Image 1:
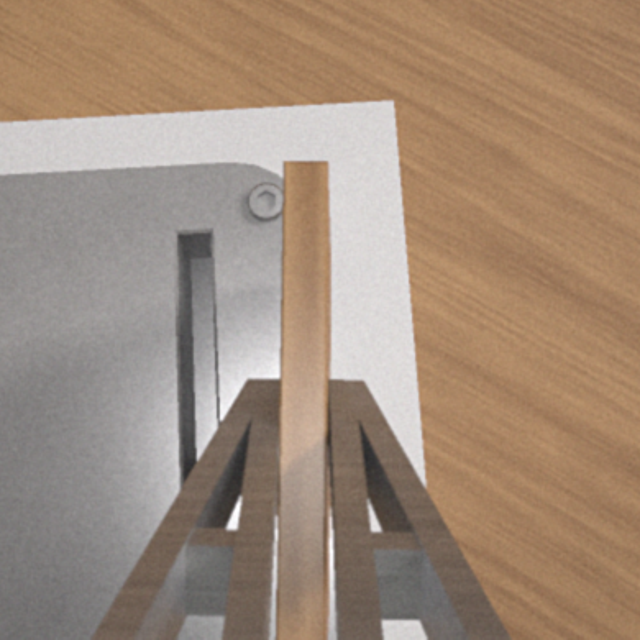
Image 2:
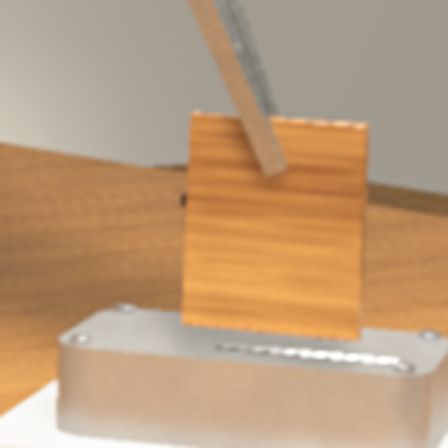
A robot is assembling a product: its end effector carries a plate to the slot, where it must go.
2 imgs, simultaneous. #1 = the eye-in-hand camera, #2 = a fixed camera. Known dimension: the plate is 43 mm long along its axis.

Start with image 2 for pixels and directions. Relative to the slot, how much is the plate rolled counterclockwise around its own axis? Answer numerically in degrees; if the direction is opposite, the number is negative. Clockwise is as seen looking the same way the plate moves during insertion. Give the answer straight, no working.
-4

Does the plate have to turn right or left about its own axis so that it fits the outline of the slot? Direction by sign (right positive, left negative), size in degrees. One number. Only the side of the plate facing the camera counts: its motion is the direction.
4

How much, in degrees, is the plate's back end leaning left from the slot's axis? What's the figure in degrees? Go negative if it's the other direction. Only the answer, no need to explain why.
0

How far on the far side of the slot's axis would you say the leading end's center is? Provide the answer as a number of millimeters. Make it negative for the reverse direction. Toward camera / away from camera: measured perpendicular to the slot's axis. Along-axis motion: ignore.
-12.2

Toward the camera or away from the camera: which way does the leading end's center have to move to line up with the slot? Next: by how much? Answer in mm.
Away, 12.2 mm

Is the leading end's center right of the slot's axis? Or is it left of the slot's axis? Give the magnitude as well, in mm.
Left, 7.1 mm

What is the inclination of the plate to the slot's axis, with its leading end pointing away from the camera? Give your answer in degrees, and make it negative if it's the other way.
-2

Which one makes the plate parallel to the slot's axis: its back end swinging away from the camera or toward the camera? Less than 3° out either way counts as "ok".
ok
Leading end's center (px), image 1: (315, 425)
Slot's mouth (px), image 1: (198, 390)
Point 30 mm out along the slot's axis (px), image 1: (167, 370)
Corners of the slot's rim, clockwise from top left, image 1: (176, 233), (210, 231), (221, 560), (185, 562)
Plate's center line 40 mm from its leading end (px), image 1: (304, 410)
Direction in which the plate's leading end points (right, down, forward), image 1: [0.05, 0.27, 0.96]
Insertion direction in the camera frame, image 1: [0.02, 0.27, 0.96]
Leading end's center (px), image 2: (271, 332)
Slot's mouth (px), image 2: (304, 354)
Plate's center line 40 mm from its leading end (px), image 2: (278, 135)
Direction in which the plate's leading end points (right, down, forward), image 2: [-0.04, 1.00, -0.03]
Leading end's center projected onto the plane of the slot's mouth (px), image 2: (269, 363)
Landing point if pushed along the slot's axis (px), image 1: (314, 427)

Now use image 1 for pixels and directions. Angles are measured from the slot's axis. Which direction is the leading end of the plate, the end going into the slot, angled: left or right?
right
